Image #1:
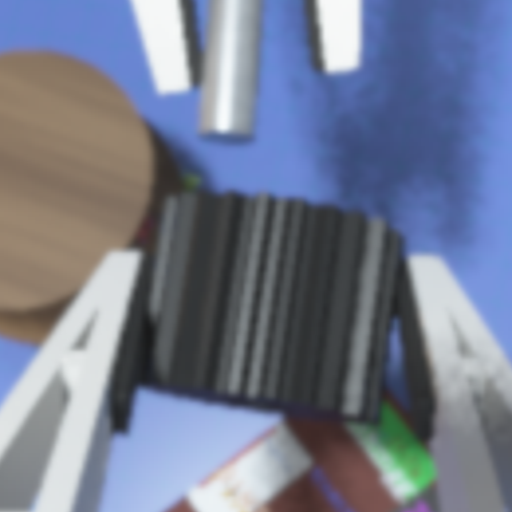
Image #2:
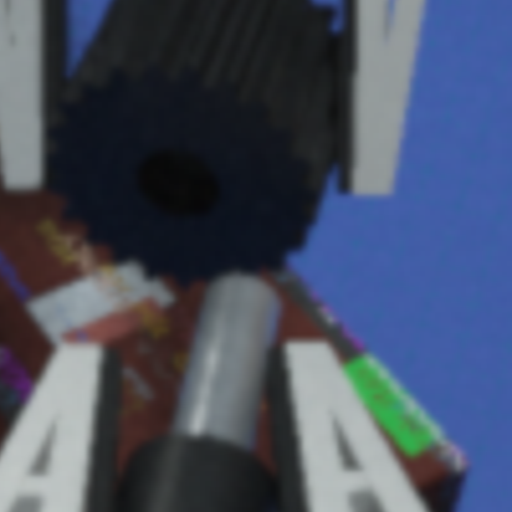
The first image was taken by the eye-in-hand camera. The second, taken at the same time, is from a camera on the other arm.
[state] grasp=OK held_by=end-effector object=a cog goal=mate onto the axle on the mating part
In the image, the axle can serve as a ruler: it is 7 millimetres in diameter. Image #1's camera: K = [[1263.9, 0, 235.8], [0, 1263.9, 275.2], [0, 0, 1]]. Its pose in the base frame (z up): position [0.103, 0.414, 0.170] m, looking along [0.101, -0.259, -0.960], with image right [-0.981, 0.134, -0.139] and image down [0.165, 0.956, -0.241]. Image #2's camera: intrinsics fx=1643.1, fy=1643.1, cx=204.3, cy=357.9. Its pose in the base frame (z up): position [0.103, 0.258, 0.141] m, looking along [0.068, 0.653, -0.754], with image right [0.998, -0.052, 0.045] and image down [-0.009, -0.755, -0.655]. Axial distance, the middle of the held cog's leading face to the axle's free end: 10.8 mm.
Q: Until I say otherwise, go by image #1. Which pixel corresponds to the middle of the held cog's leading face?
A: (284, 223)
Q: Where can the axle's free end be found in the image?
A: (226, 138)
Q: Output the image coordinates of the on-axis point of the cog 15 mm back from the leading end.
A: (264, 353)
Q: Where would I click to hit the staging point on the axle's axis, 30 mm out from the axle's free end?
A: (208, 391)
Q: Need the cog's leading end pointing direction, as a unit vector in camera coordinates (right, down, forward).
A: [0.15, -0.97, 0.17]
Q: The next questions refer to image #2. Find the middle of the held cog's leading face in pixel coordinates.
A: (178, 184)
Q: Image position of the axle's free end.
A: (241, 304)
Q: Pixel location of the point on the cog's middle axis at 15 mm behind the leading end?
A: (215, 93)
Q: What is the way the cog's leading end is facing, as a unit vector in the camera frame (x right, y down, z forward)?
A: [-0.24, 0.69, -0.68]
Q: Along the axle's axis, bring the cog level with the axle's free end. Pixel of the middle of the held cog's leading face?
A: (157, 255)
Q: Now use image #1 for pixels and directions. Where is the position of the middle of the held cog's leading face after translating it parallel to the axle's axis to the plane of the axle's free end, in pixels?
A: (290, 130)
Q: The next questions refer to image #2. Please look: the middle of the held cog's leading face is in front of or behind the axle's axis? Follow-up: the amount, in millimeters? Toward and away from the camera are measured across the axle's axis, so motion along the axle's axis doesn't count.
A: 3 mm in front
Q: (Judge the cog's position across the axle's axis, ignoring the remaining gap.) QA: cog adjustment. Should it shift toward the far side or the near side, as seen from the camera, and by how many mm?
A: Far side, 3 mm
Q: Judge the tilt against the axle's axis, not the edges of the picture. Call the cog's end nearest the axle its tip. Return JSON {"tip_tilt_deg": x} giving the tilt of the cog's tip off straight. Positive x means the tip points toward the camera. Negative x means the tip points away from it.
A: {"tip_tilt_deg": -3}
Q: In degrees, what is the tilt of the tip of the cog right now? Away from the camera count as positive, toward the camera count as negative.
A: +3°
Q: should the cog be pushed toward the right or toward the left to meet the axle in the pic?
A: toward the right
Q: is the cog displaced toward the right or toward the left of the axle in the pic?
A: toward the left
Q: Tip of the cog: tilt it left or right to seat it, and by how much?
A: Right by 4°
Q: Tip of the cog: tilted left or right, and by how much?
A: Left by 4°
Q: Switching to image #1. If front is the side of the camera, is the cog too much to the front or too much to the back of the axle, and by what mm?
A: Too much to the front, 5 mm.
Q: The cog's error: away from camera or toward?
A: Toward the camera.
